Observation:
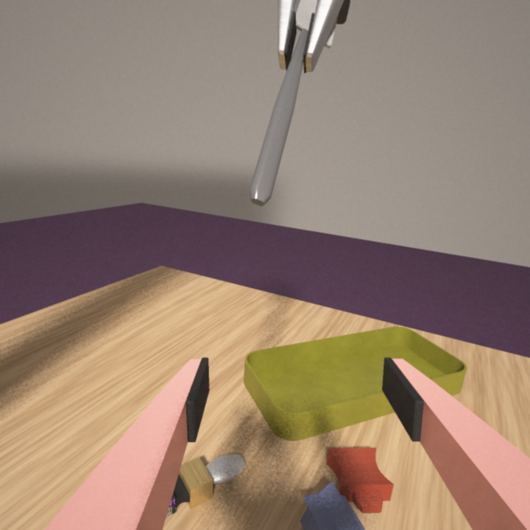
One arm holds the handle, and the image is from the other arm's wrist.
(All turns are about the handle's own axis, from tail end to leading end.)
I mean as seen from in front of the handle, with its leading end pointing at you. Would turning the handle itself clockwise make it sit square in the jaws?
No

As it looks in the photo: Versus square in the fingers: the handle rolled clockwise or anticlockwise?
Clockwise

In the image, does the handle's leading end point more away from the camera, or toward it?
Toward

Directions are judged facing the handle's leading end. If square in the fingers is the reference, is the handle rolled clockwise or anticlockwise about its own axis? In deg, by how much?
Clockwise, 28.5°

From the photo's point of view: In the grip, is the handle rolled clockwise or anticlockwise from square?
Clockwise
